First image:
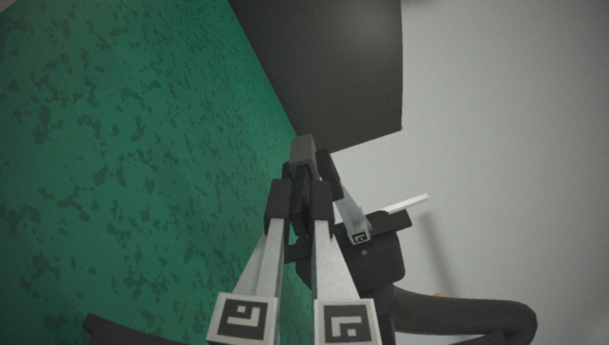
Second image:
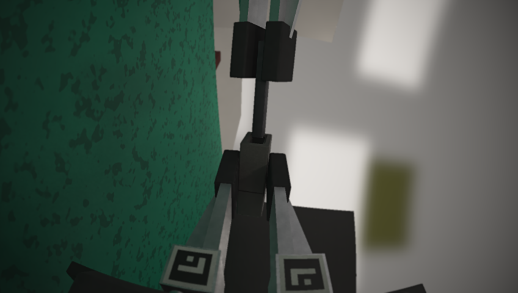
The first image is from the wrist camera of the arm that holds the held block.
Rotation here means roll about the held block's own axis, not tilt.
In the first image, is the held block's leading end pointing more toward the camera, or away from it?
away

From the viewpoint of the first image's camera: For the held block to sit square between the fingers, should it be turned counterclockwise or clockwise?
clockwise
